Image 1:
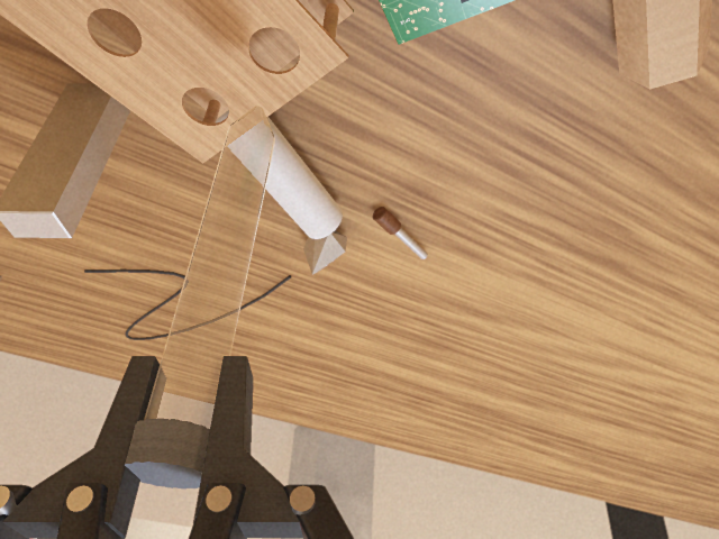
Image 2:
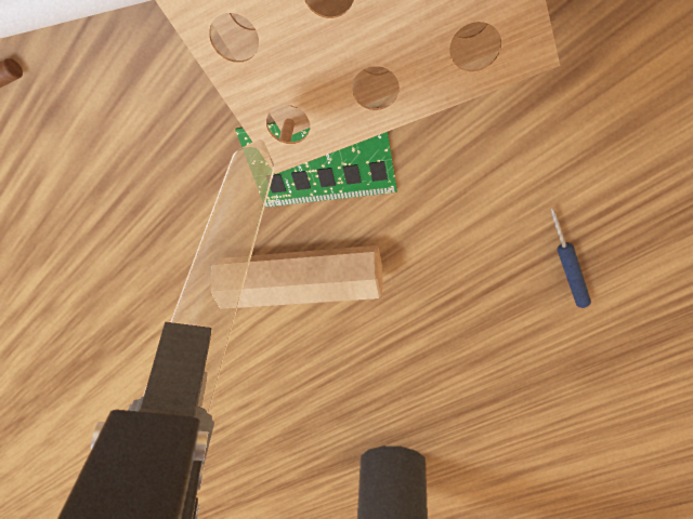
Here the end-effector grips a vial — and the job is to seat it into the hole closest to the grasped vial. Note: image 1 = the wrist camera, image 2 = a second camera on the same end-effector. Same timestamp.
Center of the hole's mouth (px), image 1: (274, 51)
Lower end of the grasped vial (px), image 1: (258, 110)
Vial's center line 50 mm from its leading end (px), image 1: (228, 228)
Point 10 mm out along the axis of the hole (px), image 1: (269, 69)
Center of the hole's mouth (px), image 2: (288, 125)
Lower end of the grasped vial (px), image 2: (259, 143)
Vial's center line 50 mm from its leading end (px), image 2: (229, 239)
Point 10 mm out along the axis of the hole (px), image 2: (284, 139)
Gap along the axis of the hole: 21 mm
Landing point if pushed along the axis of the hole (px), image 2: (269, 113)
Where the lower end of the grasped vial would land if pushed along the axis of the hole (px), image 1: (268, 71)

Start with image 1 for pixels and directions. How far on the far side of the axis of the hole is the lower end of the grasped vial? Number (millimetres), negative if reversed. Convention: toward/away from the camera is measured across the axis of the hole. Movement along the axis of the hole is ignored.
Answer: +8

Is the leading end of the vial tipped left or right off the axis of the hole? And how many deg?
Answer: 0°

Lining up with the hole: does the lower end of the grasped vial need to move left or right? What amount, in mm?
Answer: 0 mm
